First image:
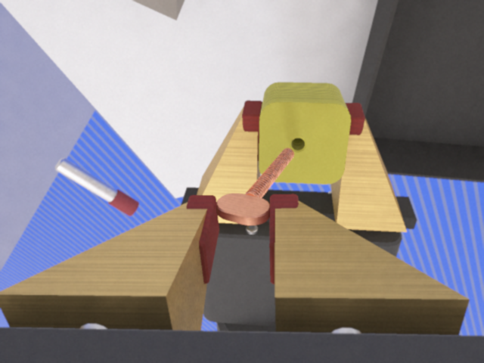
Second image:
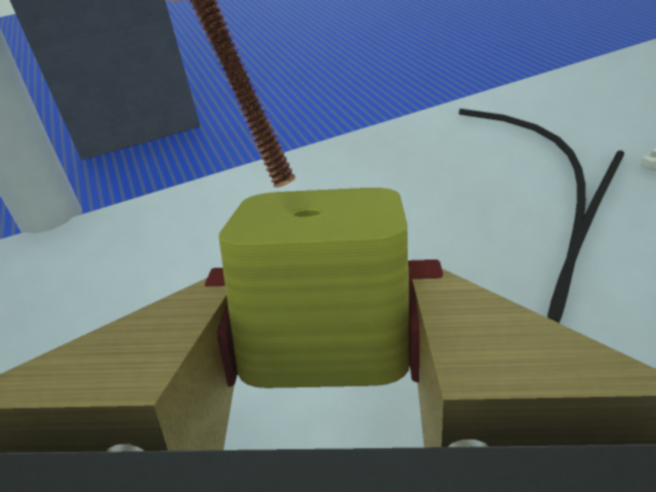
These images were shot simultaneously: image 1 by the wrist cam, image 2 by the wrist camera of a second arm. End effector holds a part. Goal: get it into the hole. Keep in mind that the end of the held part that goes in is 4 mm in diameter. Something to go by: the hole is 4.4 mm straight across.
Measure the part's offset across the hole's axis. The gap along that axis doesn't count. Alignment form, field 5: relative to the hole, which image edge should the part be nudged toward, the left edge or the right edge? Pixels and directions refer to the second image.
Right edge
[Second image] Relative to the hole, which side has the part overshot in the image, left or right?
Left
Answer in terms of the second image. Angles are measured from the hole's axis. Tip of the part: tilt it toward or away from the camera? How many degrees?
Away, 2°
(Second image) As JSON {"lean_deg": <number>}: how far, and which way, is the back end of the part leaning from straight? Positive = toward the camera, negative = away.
{"lean_deg": -2}
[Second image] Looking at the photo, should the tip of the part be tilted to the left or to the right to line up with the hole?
To the left.
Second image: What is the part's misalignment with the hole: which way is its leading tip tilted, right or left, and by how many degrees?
Right, 19 degrees
